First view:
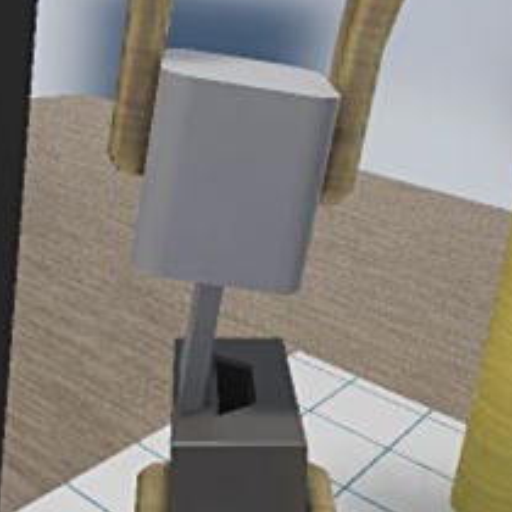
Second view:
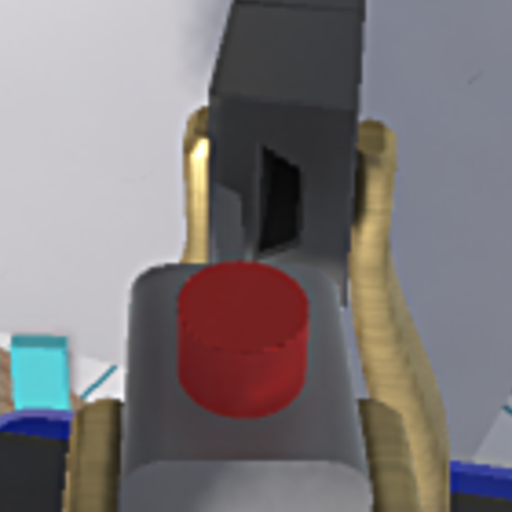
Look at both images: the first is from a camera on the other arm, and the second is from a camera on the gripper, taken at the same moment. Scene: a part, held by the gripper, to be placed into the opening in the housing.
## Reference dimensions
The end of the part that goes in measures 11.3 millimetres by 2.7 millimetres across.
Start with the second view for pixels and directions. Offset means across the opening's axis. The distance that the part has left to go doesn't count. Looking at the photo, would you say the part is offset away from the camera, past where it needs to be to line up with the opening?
Yes
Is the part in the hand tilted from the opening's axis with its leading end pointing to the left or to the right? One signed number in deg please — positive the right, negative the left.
-9
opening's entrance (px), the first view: (233, 383)
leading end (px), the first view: (190, 389)
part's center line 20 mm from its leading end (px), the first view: (218, 234)
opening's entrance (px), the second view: (278, 205)
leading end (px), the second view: (226, 224)
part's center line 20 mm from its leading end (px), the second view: (233, 368)
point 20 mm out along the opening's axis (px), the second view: (258, 344)
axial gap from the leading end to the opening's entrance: 0.6 mm
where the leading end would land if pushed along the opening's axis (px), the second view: (226, 220)
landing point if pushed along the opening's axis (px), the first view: (190, 394)
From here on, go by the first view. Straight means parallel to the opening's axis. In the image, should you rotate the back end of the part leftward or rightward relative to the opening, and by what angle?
Leftward, 9°
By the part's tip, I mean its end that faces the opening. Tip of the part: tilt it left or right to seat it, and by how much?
Right by 9°
